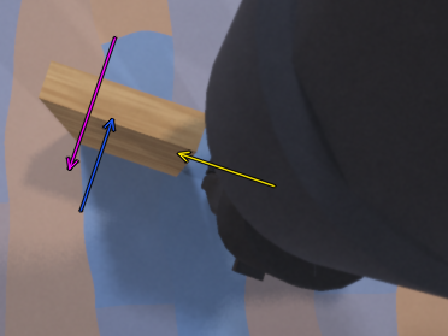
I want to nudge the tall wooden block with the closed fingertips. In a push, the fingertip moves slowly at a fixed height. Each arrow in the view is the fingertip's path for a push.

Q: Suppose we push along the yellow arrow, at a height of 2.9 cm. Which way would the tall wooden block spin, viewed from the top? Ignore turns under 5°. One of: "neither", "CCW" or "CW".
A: neither
